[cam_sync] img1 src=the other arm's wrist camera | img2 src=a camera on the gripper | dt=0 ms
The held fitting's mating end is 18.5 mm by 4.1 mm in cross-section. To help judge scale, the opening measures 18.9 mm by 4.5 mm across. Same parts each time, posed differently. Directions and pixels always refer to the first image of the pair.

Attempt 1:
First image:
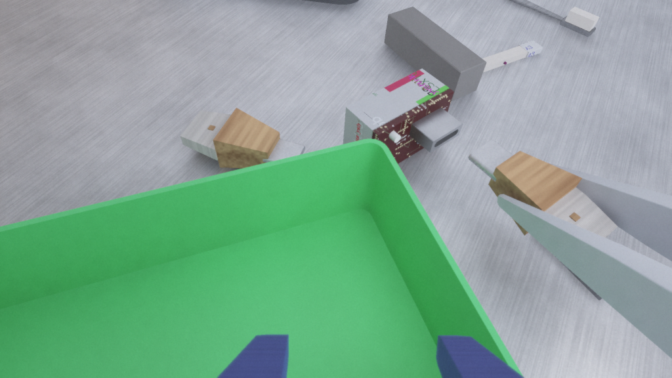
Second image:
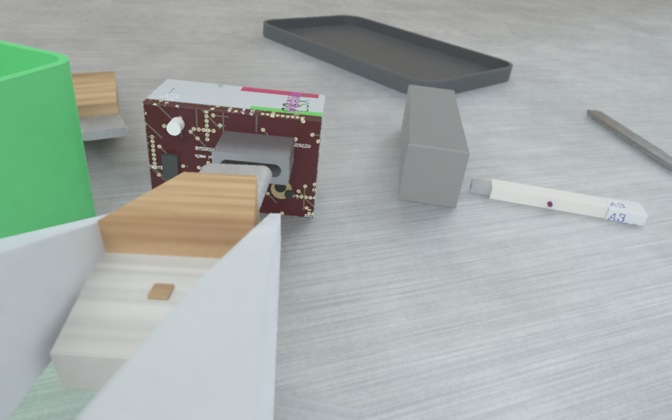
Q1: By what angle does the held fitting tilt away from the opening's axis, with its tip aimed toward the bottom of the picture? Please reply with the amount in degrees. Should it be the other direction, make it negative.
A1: -1
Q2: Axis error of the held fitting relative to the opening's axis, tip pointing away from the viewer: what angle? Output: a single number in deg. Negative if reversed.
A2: 1
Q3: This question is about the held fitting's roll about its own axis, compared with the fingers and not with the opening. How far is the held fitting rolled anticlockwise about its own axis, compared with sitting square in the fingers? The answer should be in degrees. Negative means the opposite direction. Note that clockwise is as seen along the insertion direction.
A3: 0
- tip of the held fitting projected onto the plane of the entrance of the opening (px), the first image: [450, 125]
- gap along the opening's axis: 20.5 mm

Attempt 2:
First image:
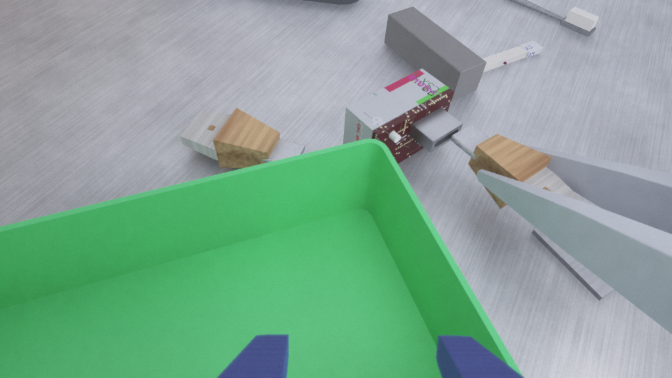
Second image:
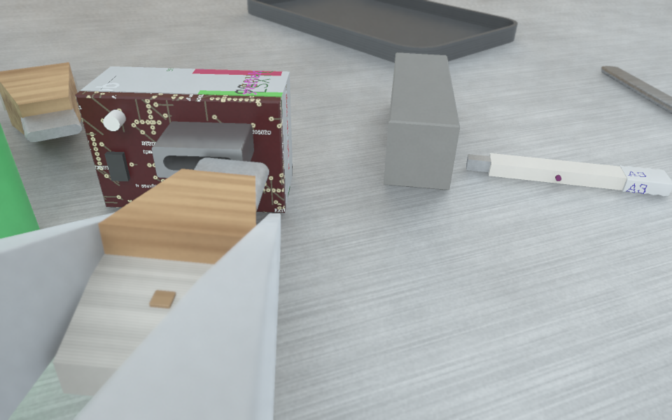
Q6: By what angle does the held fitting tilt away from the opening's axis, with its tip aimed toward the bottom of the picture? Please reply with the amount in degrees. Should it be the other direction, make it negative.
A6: -1
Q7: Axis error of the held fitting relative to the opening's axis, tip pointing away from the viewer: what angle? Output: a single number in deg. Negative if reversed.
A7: 1
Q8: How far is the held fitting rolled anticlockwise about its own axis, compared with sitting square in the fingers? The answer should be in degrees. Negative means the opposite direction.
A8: -3
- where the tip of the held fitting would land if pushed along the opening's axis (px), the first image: [458, 130]
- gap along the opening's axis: 1.9 mm

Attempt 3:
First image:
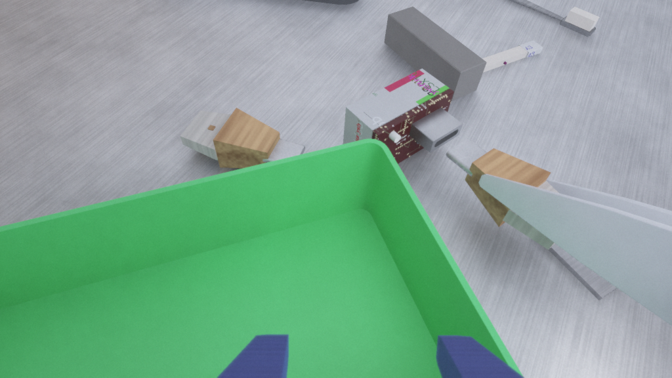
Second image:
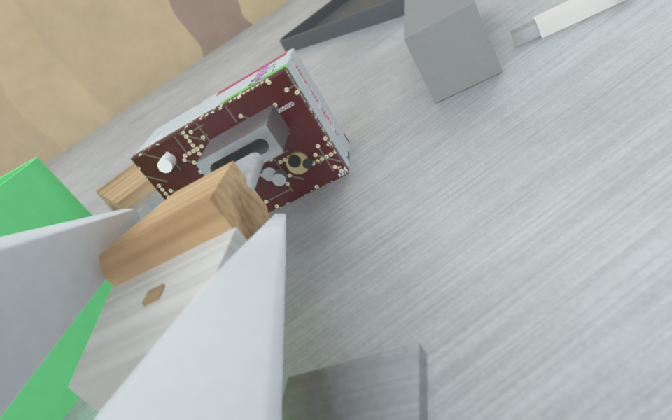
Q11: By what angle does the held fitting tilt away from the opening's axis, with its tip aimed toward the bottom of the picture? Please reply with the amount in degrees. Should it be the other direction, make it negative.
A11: 0
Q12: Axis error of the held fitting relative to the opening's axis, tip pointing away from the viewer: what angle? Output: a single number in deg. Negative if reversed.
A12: 0
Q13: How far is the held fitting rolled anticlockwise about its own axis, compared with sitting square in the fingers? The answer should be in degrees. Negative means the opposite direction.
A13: 31
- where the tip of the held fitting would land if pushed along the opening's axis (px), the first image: [446, 138]
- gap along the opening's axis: 7.8 mm

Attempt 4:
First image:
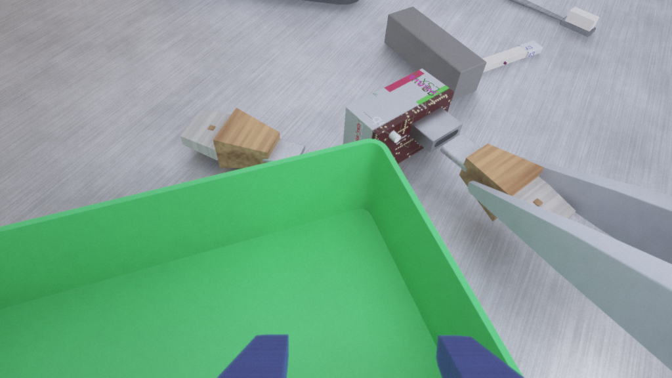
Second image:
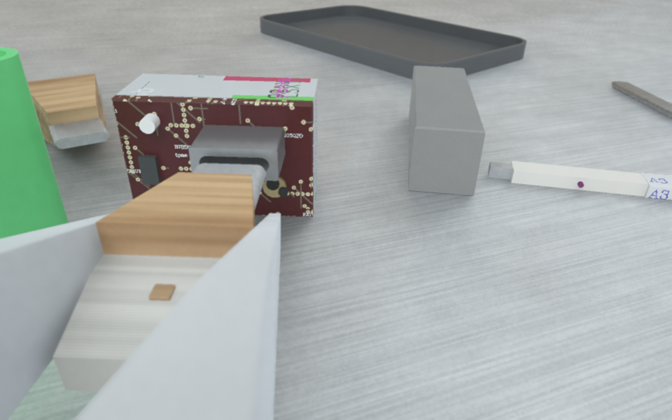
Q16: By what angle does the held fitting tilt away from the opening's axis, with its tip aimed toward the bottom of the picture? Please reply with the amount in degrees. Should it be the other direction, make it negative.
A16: 0
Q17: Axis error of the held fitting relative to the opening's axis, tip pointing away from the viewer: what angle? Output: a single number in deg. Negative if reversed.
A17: 0
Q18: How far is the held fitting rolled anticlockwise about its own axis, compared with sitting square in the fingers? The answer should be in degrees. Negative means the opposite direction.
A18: 0
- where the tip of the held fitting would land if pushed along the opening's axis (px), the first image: [446, 138]
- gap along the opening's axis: 3.8 mm

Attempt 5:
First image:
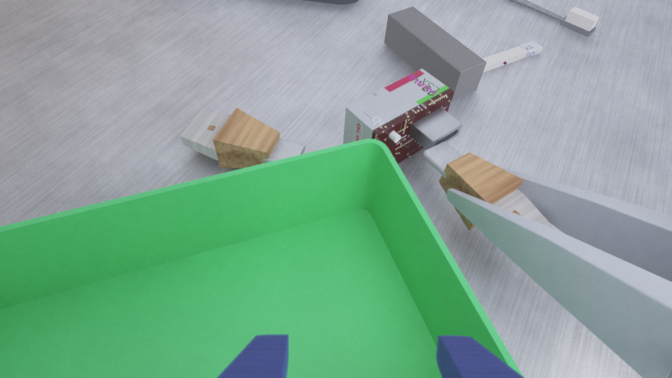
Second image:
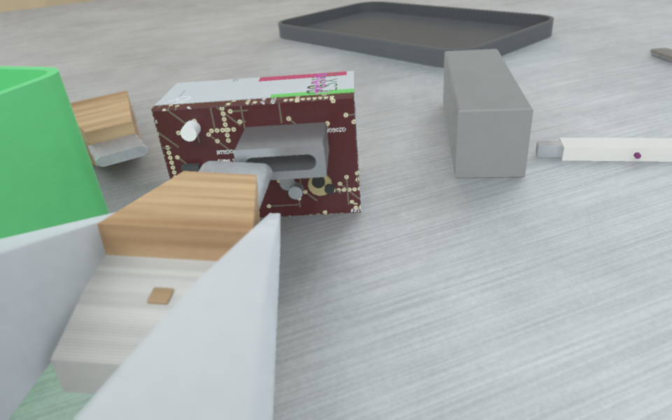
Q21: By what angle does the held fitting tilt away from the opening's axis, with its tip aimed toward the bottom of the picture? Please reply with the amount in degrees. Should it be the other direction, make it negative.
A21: -3
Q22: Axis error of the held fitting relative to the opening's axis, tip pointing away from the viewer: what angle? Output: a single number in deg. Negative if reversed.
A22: 1
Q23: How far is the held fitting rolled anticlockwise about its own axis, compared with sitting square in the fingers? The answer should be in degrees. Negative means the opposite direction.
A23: 0
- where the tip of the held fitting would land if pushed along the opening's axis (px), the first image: [432, 147]
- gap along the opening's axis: 1.2 mm
